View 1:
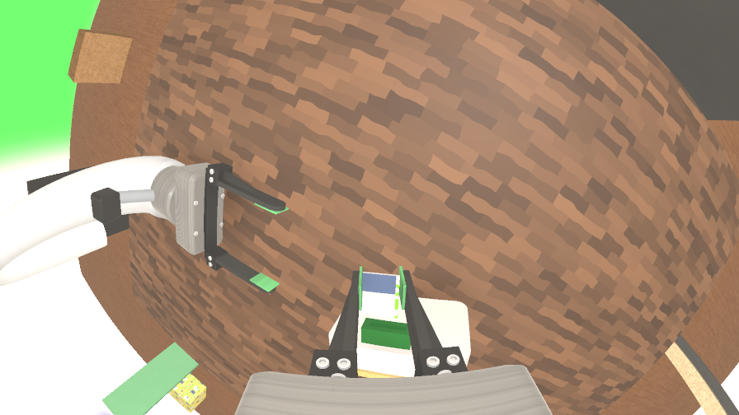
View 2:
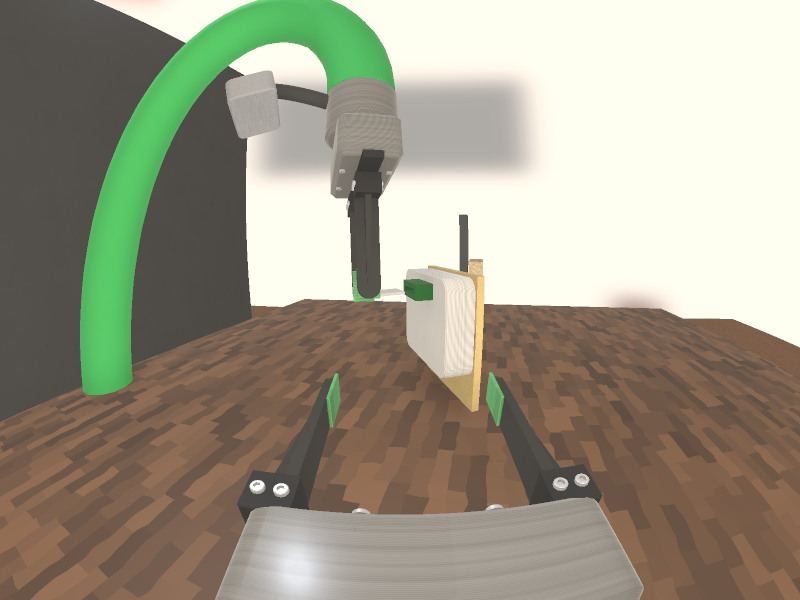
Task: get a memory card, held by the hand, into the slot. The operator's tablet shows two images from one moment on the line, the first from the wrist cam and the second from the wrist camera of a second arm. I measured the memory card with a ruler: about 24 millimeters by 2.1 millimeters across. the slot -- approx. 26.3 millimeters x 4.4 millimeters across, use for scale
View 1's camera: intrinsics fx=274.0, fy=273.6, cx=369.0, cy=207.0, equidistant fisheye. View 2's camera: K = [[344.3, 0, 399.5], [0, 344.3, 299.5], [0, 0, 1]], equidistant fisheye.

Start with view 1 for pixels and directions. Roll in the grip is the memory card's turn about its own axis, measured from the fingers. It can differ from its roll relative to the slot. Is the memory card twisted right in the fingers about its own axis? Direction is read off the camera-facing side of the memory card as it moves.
No
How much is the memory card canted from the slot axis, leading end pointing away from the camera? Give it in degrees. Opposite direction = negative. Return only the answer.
-2.1
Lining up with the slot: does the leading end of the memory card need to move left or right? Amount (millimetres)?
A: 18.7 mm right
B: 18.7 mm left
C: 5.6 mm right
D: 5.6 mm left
C
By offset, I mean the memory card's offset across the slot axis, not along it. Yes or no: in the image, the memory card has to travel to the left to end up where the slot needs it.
No
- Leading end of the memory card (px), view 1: (379,315)
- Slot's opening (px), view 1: (387,326)
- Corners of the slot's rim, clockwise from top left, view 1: (369,321), (407,327), (406,330), (368,325)
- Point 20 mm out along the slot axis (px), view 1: (388,303)
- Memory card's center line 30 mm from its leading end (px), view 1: (381,276)
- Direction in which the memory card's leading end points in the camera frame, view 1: [-0.01, 0.98, 0.21]
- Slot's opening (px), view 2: (409,289)
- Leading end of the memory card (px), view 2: (400,291)
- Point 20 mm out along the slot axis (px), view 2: (384,291)
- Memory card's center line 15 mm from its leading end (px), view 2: (381,292)
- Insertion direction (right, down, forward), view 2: [0.97, -0.06, 0.24]
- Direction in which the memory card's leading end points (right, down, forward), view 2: [0.97, -0.09, 0.24]
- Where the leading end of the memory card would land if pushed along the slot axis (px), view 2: (411,290)
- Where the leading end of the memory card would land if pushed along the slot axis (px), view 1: (379,325)
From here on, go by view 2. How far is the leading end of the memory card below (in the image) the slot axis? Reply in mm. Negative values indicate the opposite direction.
0.8
